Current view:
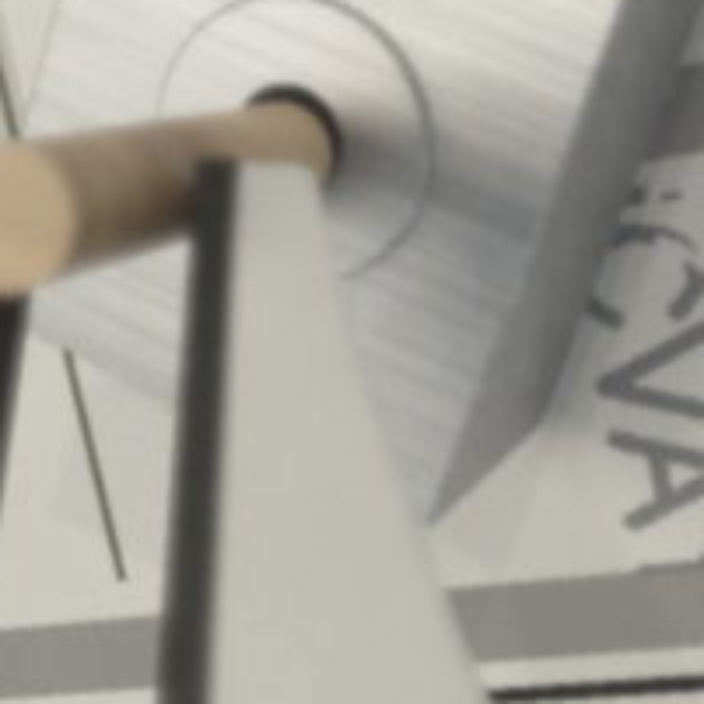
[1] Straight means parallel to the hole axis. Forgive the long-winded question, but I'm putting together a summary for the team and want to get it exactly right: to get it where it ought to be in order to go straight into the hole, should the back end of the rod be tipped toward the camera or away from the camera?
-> Away

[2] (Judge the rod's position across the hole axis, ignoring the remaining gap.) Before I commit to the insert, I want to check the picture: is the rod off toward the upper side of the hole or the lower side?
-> It's off toward the lower side in the picture.

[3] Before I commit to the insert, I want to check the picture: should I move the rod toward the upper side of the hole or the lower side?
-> Move it toward the upper side in the picture.

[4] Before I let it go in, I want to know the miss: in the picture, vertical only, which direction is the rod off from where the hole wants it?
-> Down

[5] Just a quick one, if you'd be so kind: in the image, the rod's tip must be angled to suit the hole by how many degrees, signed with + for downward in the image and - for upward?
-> -3°

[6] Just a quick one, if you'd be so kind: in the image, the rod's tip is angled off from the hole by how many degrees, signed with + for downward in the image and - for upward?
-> +3°
